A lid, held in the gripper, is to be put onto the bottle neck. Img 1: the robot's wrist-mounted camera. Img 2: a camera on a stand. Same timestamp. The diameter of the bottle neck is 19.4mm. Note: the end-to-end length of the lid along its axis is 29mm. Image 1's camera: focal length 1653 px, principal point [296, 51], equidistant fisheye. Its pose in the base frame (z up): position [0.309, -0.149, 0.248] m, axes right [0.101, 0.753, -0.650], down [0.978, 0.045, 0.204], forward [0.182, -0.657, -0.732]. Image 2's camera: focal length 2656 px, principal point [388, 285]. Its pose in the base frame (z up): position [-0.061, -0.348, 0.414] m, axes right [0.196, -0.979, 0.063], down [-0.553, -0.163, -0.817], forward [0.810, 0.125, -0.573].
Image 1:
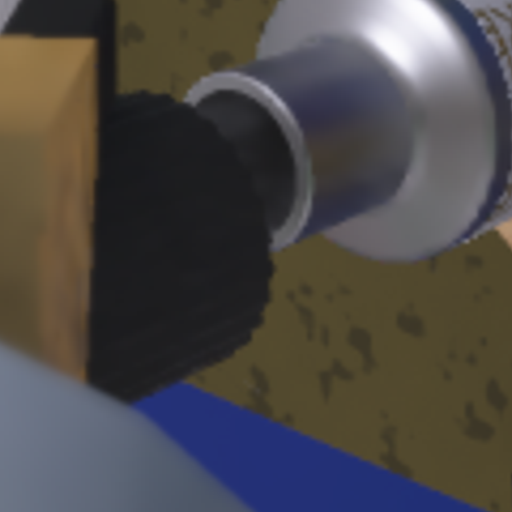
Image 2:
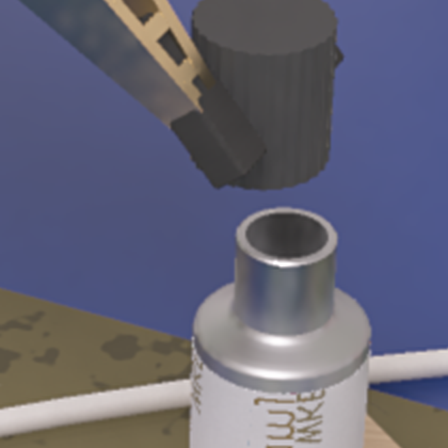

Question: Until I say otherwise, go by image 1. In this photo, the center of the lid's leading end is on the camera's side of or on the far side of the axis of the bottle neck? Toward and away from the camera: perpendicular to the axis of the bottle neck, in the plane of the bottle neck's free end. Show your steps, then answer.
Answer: Image 1: leading end at [167, 228], bottle neck at [238, 165]
Image 2: leading end at [259, 152], bottle neck at [286, 235]
Let g be the gap along the axis, d the offset away from image 1's camera, and s the offset downward in image 1
s ≈ 3.3 mm
In image 1 it looks 8.3 mm out along the axis: 0.72 g + 0.69 d - 0.01 s = 8.3
In image 2 it looks -5.9 mm across the axis (right is positive): 0.99 d - 0.16 s = -5.9
Solving: g = 16.8 mm, d = -5.4 mm
Final answer: Camera's side
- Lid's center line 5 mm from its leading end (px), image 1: [128, 244]
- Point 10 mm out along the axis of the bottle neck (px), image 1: [169, 190]
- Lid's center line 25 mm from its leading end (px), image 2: [264, 36]
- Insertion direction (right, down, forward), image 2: [-0.06, 0.82, 0.57]
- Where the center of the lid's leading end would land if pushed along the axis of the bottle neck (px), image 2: [256, 226]
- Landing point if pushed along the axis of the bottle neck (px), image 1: [285, 182]

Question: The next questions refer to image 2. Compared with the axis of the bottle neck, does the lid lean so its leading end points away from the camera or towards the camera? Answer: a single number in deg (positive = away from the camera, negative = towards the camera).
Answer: 0

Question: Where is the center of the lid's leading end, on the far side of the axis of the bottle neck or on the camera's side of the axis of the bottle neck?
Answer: Far side

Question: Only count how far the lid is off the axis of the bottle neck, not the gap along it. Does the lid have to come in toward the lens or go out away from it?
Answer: in
